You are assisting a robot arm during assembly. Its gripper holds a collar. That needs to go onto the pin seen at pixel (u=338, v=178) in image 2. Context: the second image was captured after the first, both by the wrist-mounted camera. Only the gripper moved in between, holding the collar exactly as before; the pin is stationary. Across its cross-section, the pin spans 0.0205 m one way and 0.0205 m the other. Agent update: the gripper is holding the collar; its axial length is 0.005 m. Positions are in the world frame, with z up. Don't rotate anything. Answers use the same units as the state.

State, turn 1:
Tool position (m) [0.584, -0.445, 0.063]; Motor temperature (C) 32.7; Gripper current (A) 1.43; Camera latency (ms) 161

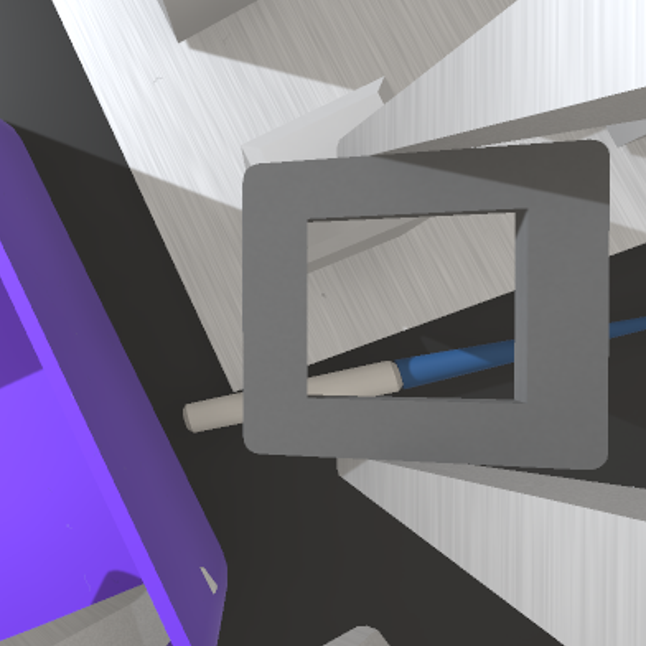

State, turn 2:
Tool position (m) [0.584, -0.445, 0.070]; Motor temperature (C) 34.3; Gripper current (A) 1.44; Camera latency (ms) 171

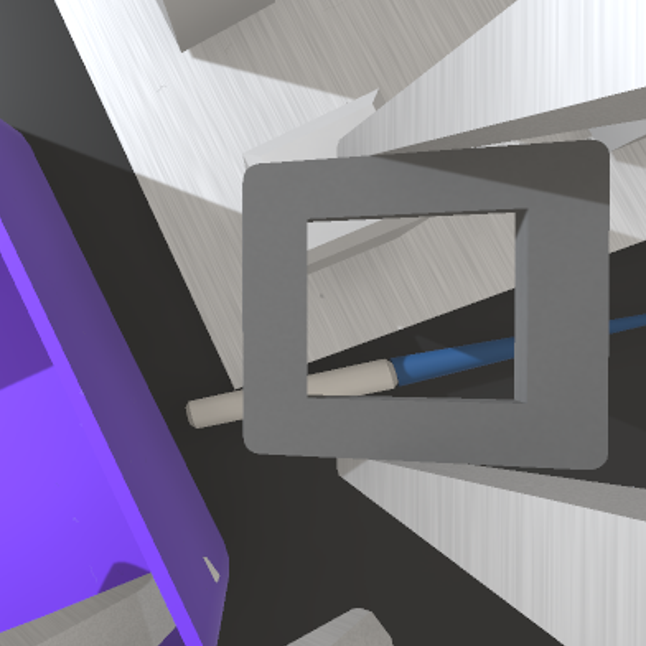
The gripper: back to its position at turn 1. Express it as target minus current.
[0.000, 0.000, -0.007]
